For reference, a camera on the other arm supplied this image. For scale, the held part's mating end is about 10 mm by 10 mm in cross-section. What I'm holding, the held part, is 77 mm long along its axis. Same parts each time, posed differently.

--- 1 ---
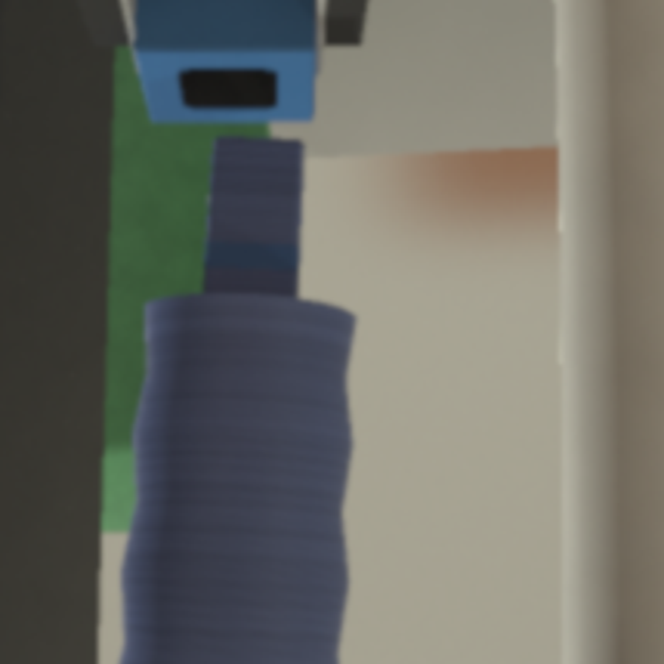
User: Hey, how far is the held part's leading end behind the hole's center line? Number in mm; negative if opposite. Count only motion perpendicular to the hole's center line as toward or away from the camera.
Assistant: -2.1

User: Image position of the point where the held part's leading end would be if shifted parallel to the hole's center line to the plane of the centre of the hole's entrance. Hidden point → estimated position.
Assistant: [260, 82]

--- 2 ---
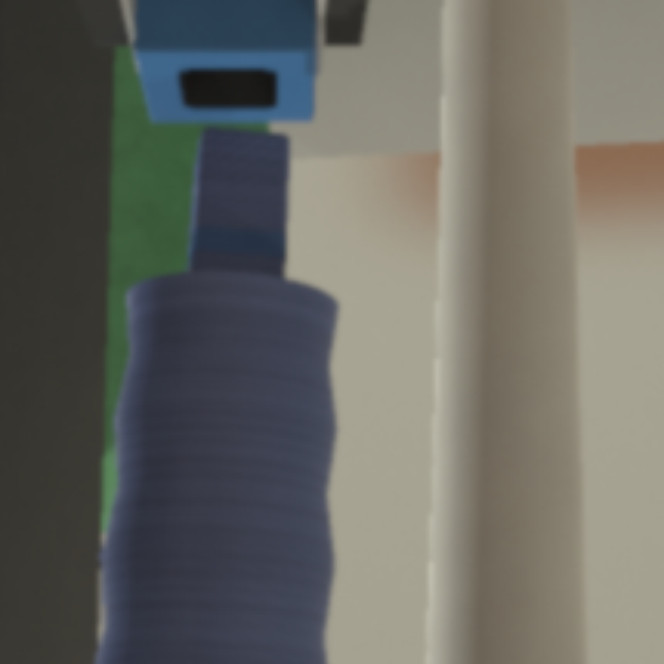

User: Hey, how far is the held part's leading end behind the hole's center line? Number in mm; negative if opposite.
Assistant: -0.4

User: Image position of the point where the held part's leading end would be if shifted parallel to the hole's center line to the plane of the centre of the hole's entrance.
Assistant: [243, 88]

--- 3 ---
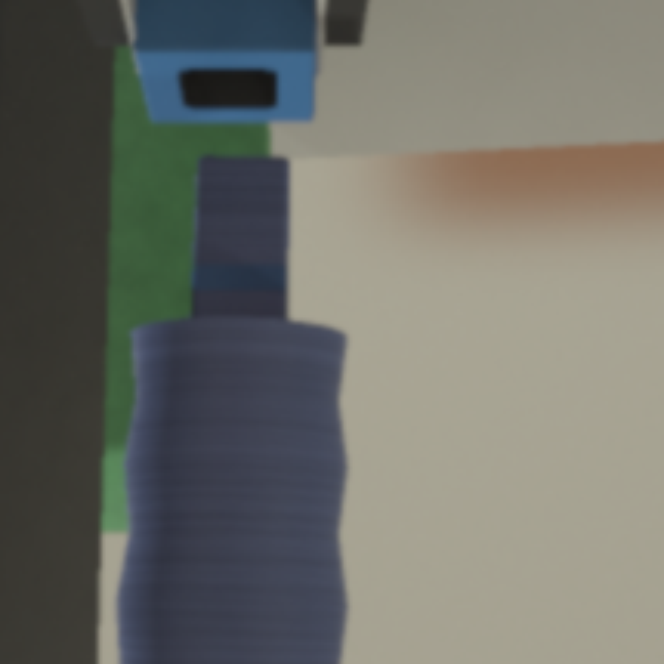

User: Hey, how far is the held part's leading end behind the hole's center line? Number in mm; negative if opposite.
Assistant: -3.2

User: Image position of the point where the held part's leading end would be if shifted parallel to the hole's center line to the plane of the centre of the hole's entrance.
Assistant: [246, 78]

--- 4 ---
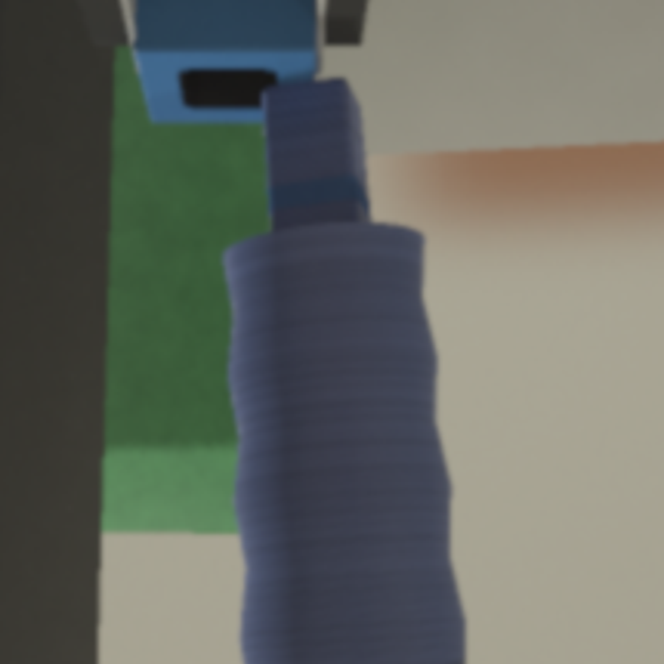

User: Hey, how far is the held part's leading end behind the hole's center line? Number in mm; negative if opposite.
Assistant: 1.0

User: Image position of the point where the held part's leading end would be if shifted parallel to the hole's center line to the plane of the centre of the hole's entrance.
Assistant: [312, 93]

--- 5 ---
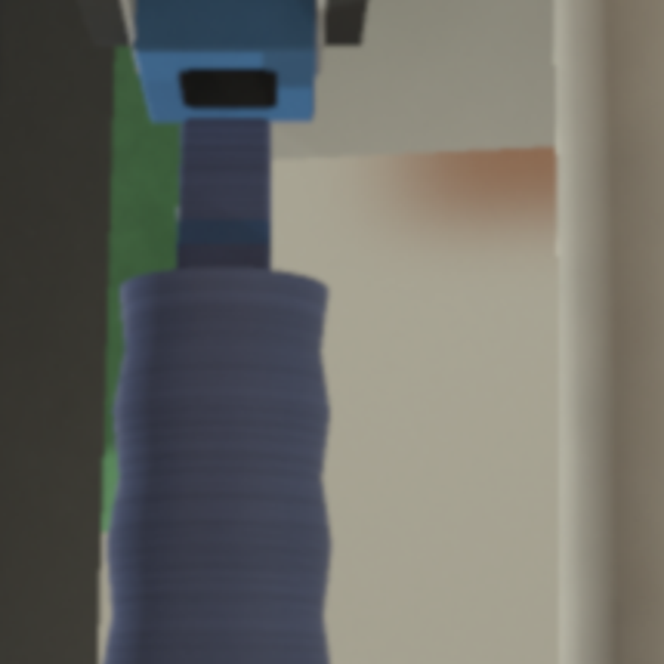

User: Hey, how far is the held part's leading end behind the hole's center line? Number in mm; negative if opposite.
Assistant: 0.0

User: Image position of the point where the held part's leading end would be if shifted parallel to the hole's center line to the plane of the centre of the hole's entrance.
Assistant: [229, 89]

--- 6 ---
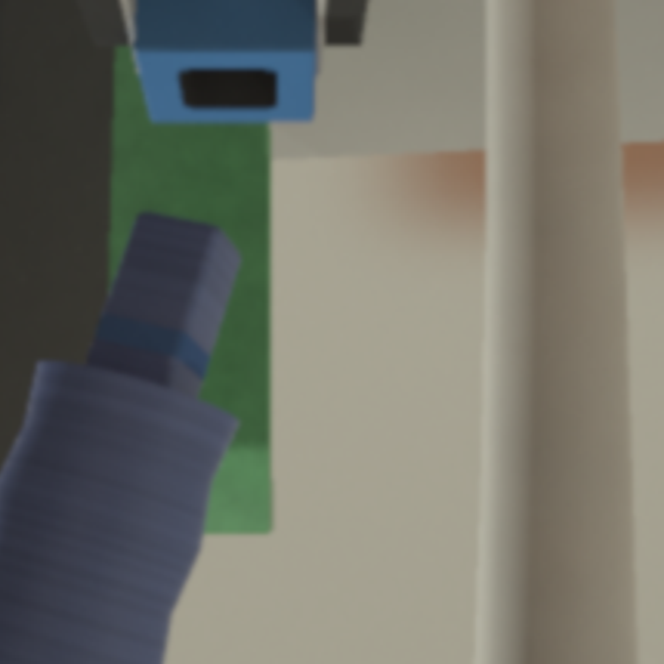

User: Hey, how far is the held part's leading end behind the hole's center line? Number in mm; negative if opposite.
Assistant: 0.9

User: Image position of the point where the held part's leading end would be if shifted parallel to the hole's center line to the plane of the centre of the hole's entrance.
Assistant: [195, 91]
